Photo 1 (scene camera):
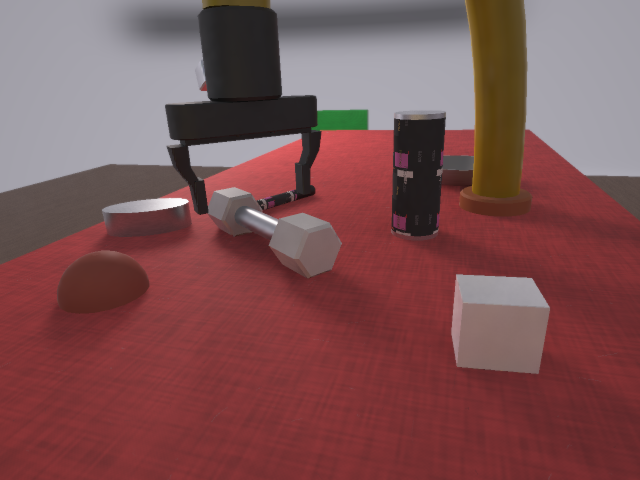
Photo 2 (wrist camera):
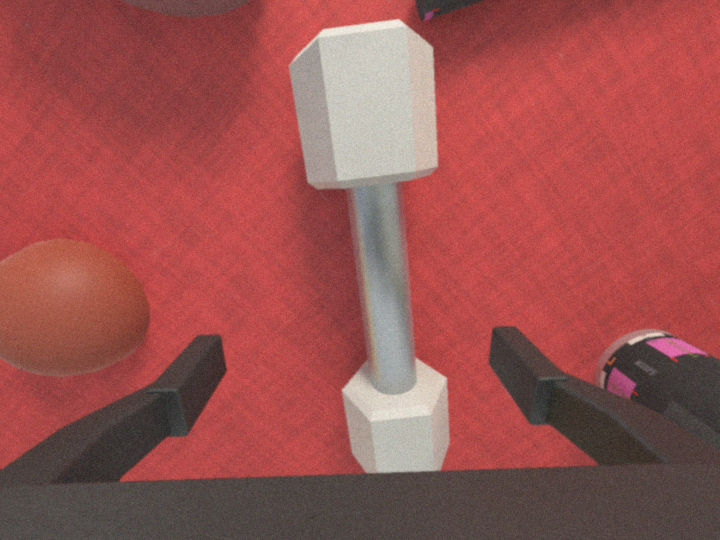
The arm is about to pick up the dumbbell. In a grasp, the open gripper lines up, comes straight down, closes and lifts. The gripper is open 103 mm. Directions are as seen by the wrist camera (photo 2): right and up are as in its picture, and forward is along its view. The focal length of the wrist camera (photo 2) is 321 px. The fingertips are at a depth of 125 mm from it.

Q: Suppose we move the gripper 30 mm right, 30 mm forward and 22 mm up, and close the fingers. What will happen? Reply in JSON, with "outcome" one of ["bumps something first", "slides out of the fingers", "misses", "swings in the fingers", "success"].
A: {"outcome": "success"}

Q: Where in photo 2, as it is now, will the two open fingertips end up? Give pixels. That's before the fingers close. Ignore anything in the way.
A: [313, 291] and [526, 285]

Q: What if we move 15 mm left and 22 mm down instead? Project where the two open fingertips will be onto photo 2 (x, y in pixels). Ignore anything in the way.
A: [187, 409] and [452, 401]

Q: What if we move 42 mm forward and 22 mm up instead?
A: [259, 290] and [456, 285]

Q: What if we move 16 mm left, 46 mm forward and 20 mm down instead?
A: [230, 368] and [425, 362]

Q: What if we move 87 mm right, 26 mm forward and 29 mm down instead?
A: [434, 400] and [652, 393]

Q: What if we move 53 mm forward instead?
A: [265, 328] and [451, 323]

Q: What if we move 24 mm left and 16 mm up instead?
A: [162, 310] and [428, 303]

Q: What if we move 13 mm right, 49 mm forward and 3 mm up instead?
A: [286, 324] and [476, 318]
